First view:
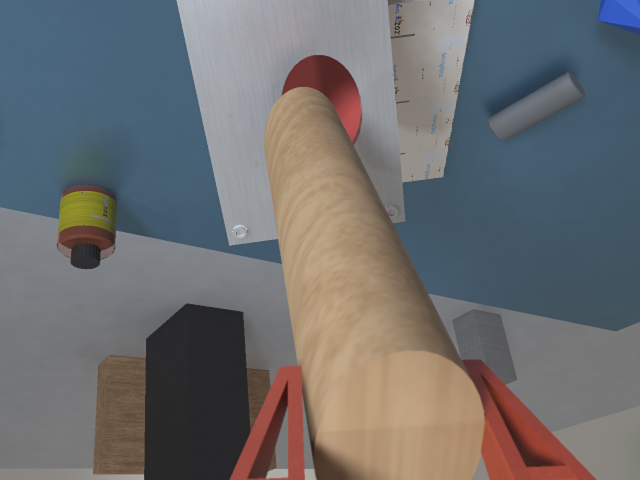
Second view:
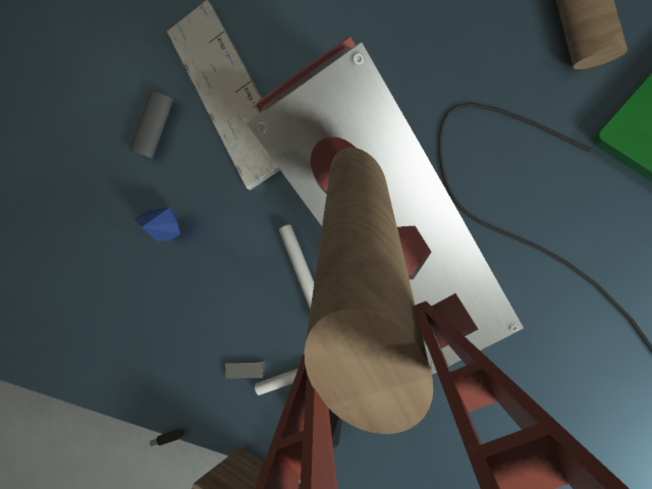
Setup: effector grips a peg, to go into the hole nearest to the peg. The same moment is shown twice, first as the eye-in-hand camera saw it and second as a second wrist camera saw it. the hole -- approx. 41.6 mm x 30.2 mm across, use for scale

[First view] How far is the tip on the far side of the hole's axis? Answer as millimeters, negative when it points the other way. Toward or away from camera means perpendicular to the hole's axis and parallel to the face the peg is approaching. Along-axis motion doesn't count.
0.2
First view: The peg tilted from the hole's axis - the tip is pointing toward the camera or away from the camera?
Toward
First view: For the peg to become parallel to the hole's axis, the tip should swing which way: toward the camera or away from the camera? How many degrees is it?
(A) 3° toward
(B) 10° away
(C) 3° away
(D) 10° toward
C
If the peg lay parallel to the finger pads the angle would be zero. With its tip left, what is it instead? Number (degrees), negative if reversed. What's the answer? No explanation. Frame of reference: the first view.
5
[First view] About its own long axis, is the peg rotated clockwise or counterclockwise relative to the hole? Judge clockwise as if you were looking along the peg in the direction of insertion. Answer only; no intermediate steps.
Clockwise
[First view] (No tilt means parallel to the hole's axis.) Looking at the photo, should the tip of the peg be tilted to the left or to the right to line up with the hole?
To the right.
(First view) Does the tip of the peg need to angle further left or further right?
Further right
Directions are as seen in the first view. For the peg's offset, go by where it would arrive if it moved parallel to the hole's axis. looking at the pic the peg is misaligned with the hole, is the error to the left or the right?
to the left
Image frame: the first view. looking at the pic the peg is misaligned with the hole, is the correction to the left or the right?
to the right
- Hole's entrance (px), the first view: (321, 111)
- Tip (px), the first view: (303, 143)
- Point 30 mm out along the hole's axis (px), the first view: (325, 134)
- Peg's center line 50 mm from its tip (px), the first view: (324, 209)
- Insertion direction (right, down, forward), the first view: [-0.04, -0.44, 0.90]
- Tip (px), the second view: (358, 183)
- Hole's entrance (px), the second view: (340, 170)
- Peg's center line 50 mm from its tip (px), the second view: (361, 223)
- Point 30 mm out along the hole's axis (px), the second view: (345, 188)
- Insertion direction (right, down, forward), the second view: [-0.04, -0.44, 0.90]
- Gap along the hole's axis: 35.3 mm
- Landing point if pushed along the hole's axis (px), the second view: (351, 163)
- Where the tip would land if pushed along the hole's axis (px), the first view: (301, 114)
